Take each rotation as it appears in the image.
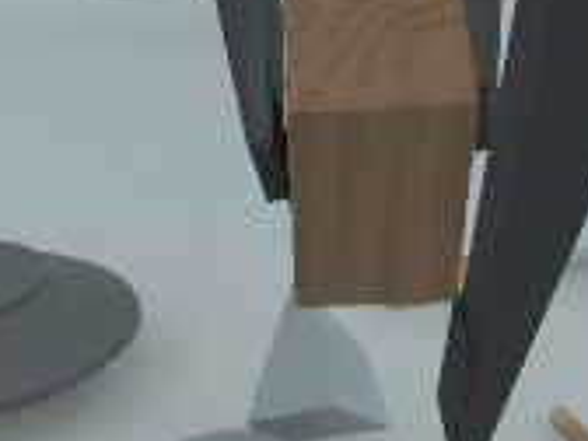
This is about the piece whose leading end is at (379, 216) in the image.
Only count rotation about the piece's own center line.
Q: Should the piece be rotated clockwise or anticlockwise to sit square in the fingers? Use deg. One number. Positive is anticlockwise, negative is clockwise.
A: 13
